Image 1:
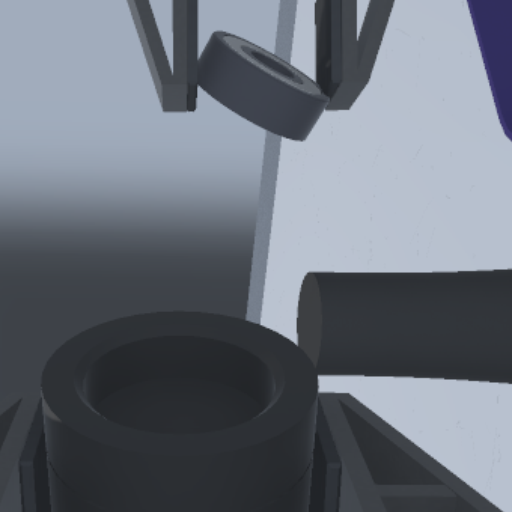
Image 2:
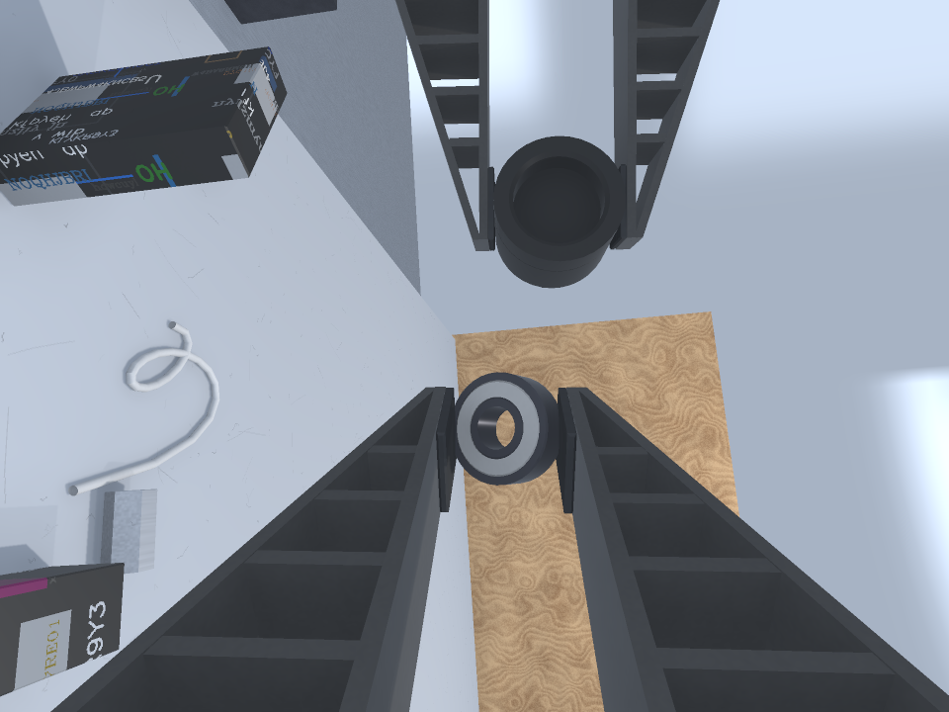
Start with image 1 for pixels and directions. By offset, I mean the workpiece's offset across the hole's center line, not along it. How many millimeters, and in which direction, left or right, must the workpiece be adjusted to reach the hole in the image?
8.1 mm, left
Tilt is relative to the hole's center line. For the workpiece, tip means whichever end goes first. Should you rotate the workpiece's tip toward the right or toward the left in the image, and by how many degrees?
Toward the right, 29°
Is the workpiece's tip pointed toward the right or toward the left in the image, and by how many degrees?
Toward the left, 29°
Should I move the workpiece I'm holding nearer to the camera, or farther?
I should move it nearer.
